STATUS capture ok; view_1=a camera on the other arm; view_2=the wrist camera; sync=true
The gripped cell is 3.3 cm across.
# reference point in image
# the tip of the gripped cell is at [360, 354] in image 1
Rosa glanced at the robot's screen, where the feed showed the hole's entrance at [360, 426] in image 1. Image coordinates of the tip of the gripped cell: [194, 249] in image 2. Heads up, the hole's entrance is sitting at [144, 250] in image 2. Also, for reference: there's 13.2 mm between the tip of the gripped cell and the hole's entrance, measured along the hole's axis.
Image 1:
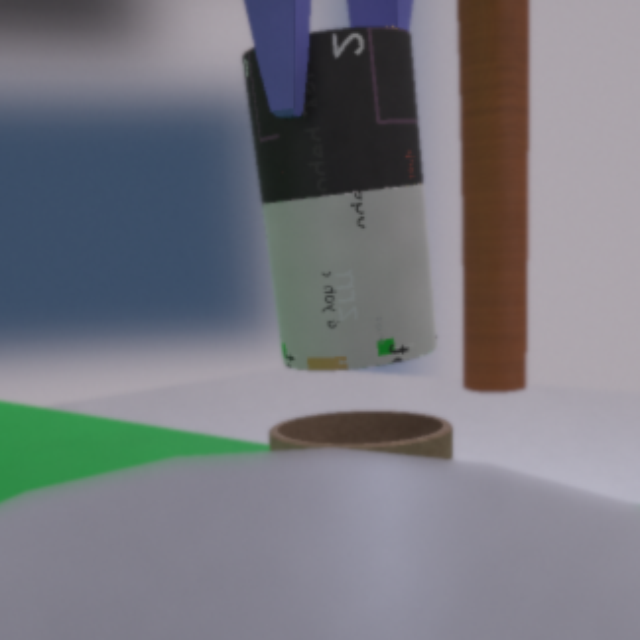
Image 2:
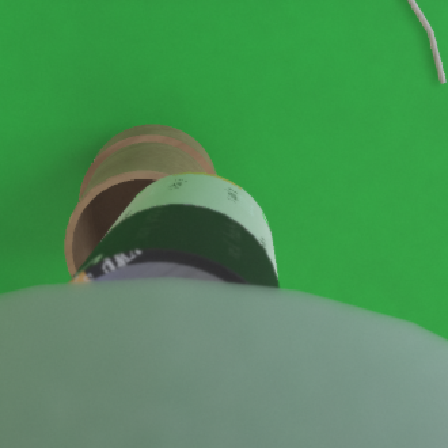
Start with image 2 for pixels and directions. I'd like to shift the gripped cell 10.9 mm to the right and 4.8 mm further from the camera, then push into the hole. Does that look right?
No. That move goes the wrong way. Swing the gripped cell's back end 6° to the right and 2° further from the camera, pivoting on its tip. Shift the gripped cell 10.9 mm to the left and 4.8 mm further from the camera. Then guide it straight in.
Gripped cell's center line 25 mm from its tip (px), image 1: [346, 235]
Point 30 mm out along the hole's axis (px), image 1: [355, 275]
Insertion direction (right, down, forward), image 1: [0.04, 0.98, 0.21]
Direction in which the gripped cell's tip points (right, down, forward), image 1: [0.12, 0.96, 0.27]
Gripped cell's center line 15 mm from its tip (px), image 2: [188, 270]
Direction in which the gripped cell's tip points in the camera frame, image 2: [0.11, -0.29, 0.95]
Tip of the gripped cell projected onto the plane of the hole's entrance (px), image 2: [192, 231]
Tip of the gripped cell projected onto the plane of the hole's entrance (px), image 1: [361, 415]

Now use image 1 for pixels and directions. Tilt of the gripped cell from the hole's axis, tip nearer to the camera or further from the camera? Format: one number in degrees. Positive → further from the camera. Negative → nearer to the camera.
4

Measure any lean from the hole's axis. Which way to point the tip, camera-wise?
Toward the camera.
